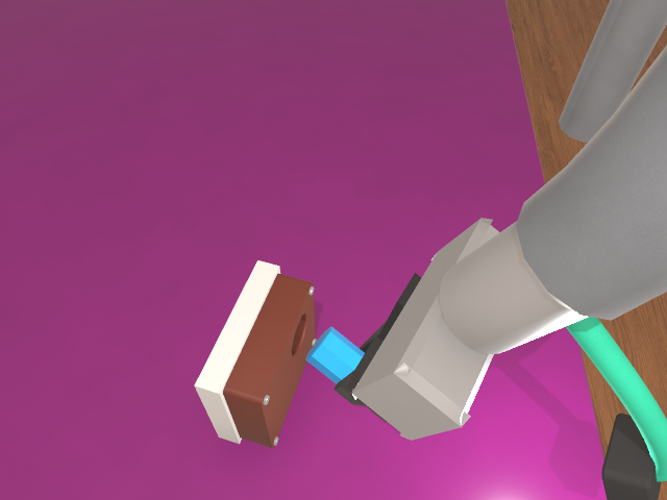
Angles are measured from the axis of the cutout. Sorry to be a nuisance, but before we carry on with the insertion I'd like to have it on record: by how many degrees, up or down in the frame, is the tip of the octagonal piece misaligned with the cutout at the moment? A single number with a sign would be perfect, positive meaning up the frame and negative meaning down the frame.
+22°
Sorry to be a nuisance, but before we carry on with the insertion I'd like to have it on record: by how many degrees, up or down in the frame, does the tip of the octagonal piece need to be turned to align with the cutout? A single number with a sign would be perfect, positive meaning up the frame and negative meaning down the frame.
-22°
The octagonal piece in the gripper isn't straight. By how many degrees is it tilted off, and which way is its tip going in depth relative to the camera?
17°, tip toward the camera
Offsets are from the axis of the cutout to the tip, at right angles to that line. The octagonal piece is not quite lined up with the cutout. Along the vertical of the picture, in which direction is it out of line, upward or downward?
Downward
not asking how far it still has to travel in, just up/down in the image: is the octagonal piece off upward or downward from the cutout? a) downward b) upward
a
